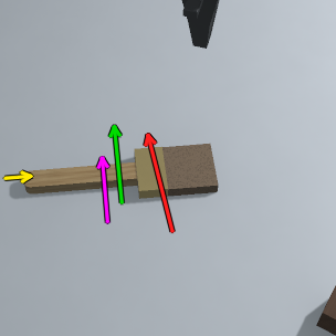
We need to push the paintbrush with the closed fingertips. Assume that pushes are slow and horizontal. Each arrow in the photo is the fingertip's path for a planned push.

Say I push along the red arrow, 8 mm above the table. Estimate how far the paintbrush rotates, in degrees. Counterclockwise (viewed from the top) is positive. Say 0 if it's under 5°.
41
